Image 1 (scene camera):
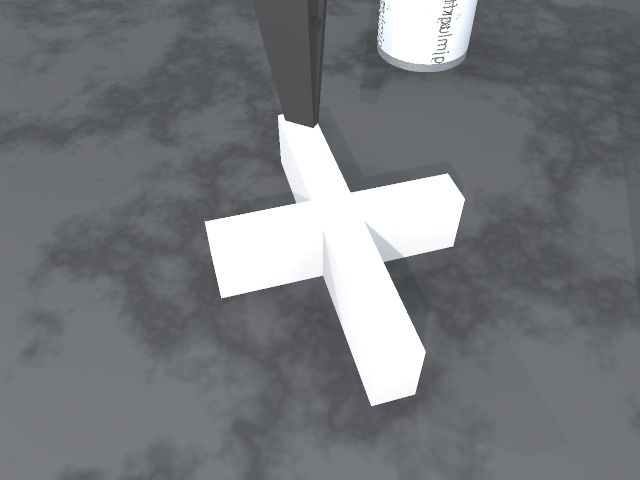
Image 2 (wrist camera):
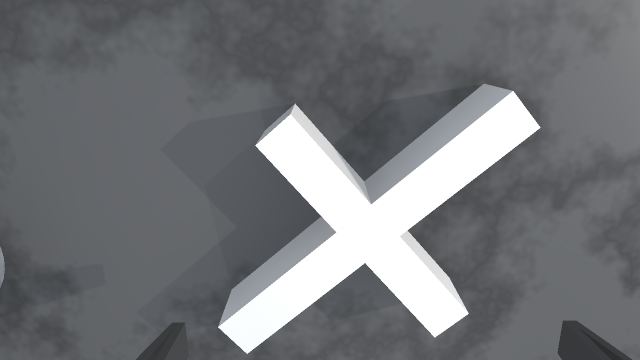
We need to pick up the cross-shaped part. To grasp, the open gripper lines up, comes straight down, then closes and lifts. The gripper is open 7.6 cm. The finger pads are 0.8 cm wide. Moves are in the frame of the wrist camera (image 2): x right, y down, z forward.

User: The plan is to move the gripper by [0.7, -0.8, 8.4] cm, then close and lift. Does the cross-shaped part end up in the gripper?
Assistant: Yes
